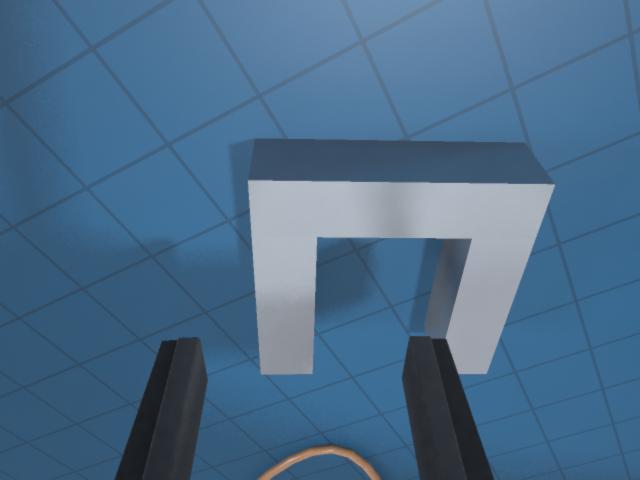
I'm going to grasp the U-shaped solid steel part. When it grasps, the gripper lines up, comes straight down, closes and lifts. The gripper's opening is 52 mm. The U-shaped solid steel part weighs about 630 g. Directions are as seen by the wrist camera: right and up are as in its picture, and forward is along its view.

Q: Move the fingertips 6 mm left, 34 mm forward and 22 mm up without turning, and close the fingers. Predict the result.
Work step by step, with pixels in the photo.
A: Open fingertips: [210, 268] and [370, 268]
Their height above the table: 8 mm
Way in: clear.
The fingers overlap it by 15 mm from their tips.
Width at the pads: 17 mm
Once gripped, the pads press on it head-on.
Weight: about 630 g
Center of mass: [384, 252], 33 mm horizontally from the middle of where it's gripped
The pads can hold that.
Answer: It's held firmly, and lifts cleanly.

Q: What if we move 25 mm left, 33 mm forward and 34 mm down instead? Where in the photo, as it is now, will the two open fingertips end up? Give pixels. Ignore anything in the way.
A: [150, 442] and [311, 440]

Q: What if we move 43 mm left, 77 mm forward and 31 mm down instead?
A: [140, 392] and [268, 390]

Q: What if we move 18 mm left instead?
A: [133, 358] and [334, 357]

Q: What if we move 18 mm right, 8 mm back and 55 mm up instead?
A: [271, 139] and [483, 140]

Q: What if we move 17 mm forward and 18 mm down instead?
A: [217, 408] and [395, 406]

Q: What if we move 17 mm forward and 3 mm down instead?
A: [217, 354] and [395, 353]
